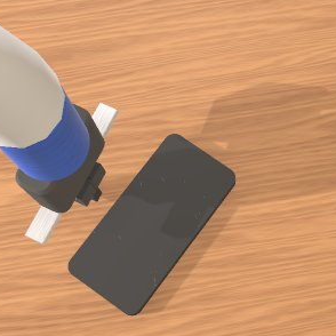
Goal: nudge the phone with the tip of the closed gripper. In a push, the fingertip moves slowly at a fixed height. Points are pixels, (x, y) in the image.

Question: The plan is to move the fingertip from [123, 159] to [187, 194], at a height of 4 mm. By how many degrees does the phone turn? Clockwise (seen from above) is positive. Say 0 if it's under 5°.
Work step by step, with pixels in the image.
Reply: In the image, it goes mostly right.
The center of mass is at [153, 222].
The push's line passes above the center of mass.
Pushing right, above the center of mass, turns it clockwise.
Answer: 33
